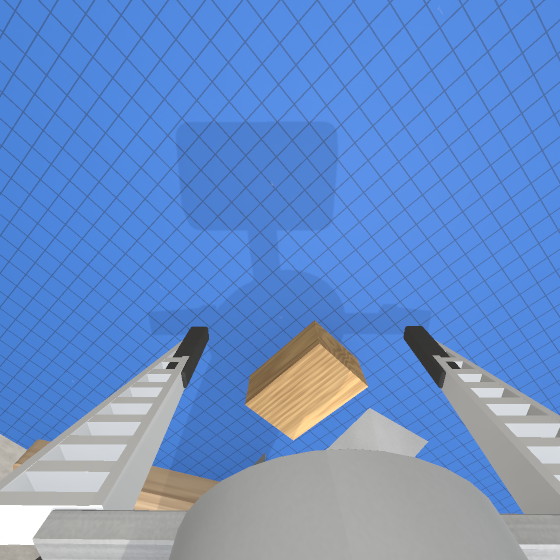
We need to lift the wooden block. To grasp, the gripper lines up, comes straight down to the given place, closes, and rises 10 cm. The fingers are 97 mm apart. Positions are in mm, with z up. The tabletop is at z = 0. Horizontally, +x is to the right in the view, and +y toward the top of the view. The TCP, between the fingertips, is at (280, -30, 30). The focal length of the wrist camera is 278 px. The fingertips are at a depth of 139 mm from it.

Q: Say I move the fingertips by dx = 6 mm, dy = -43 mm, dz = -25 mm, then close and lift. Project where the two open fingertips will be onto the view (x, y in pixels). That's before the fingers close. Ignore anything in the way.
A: (234, 370) and (387, 370)

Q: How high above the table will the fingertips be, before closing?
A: 5 mm

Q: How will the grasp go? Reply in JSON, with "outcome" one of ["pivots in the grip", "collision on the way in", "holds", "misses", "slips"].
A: {"outcome": "holds"}

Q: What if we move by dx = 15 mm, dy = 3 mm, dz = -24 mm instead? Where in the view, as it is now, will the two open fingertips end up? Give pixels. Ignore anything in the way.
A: (245, 306) and (415, 306)

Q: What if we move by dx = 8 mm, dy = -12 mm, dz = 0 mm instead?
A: (225, 353) and (414, 353)

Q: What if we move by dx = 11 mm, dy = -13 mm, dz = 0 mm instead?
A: (232, 354) and (421, 354)

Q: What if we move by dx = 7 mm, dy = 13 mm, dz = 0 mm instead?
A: (219, 309) and (421, 308)

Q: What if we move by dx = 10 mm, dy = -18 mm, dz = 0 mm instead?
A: (231, 362) and (417, 362)
